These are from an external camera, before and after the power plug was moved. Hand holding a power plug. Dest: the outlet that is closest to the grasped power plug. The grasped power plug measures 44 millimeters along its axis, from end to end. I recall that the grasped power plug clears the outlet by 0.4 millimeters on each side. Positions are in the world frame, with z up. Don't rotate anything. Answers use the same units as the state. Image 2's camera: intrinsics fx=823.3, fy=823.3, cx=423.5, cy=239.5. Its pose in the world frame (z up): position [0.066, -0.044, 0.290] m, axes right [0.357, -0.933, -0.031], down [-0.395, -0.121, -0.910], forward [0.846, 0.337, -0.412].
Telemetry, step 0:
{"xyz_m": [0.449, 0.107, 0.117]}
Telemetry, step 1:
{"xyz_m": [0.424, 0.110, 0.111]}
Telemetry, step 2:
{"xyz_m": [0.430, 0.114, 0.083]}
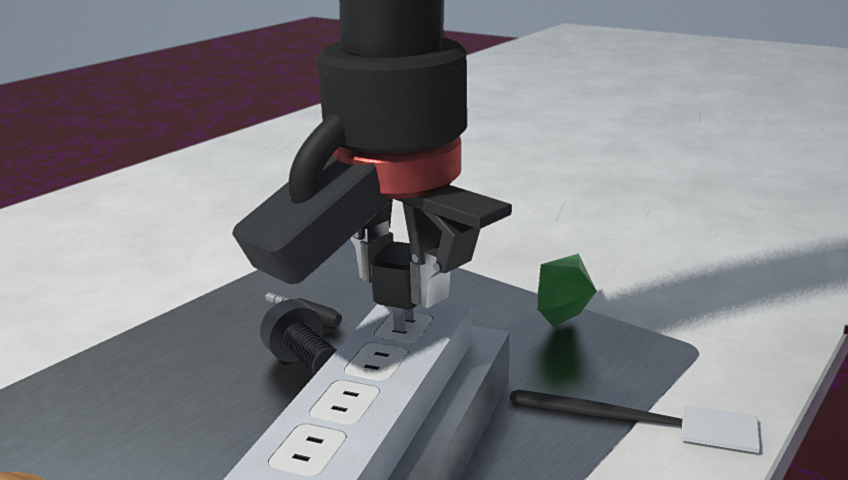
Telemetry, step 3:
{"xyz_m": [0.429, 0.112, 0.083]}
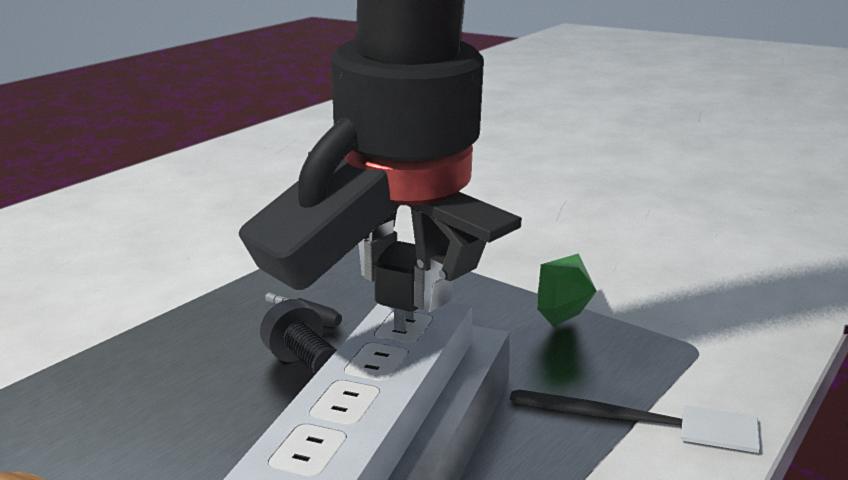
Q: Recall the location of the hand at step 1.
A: [0.424, 0.110, 0.111]
